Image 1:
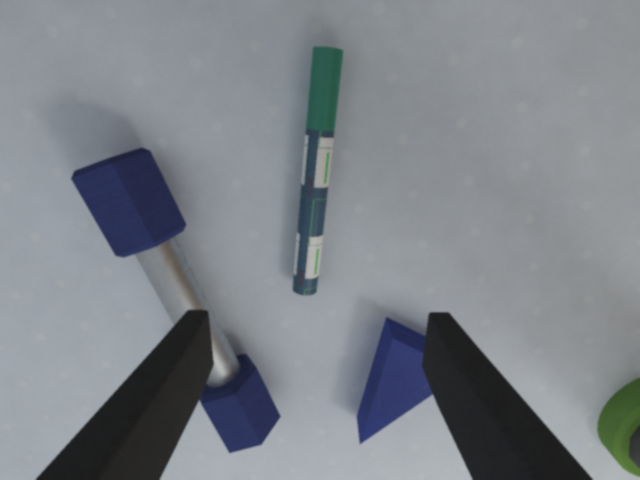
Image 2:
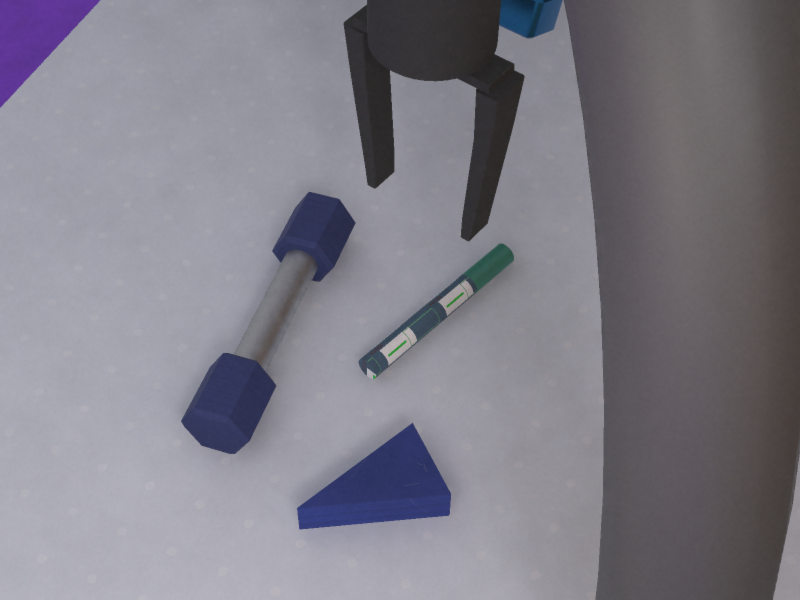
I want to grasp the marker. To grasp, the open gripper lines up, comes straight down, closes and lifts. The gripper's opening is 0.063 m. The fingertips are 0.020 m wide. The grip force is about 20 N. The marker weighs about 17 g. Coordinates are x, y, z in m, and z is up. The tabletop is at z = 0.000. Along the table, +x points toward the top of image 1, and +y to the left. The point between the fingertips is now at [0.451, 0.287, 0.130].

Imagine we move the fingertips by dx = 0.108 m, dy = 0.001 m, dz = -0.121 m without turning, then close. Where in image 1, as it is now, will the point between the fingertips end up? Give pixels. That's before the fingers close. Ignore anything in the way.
[317, 12]

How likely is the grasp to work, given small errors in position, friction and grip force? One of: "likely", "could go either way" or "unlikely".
unlikely
